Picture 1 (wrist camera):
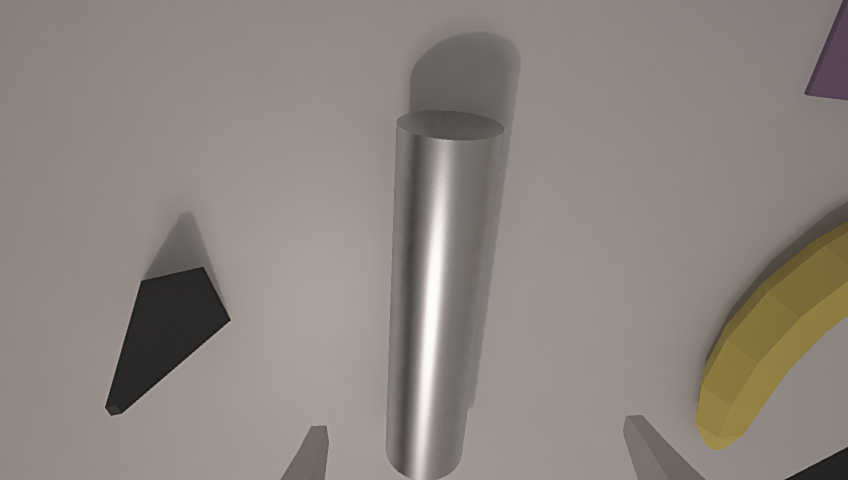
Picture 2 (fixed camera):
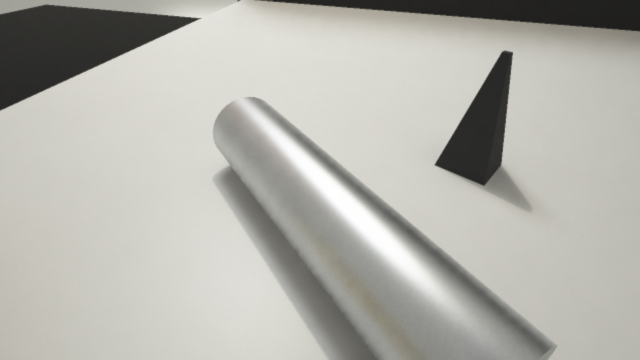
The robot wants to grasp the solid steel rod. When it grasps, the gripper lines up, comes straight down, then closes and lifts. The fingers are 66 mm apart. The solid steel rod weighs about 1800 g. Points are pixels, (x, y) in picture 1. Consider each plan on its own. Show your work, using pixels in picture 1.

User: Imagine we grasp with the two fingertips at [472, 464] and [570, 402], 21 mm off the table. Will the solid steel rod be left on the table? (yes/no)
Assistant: Way in: clear.
Between the pads: nothing. They close 11 mm to the side of it.
Answer: yes

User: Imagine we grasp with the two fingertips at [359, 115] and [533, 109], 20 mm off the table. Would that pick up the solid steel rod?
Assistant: Way in: clear.
The fingers overlap it by 6 mm from their tips.
They meet a corner or a slope.
That's too steep for friction to hold.
Answer: No
